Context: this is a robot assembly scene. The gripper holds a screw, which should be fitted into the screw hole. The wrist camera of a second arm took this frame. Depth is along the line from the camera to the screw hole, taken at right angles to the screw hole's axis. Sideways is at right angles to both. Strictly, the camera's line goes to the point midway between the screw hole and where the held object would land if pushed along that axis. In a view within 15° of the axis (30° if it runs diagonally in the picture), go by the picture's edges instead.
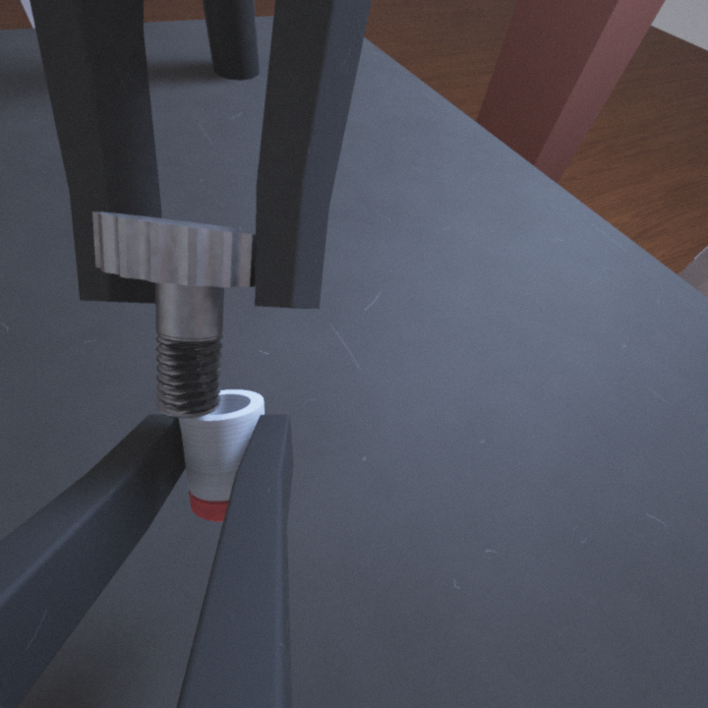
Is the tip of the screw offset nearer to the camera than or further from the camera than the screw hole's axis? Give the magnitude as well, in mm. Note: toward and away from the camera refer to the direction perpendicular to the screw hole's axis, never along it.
nearer, 12.7 mm
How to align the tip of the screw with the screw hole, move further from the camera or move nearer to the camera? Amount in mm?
further, 12.7 mm
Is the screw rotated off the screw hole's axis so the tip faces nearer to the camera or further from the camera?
further
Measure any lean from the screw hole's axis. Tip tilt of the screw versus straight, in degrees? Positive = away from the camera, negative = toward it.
+5°
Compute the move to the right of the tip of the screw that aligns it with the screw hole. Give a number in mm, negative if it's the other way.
8.8
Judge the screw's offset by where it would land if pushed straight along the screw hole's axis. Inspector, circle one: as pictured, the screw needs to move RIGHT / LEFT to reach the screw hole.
Right
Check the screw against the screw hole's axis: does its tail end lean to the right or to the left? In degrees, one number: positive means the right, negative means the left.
6
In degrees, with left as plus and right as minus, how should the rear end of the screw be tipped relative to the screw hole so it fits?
+6°
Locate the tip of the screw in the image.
(189, 405)
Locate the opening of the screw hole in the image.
(222, 403)
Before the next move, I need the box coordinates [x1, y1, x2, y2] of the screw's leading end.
[159, 394, 218, 418]
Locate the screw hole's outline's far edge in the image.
(220, 394)
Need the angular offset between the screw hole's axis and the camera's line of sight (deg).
69°
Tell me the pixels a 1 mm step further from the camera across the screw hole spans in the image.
1.2
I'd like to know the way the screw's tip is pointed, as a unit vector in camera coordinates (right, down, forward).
[-0.14, 0.95, 0.29]
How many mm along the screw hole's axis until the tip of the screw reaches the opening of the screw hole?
5.6 mm
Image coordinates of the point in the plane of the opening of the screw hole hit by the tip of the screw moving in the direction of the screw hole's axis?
(191, 424)
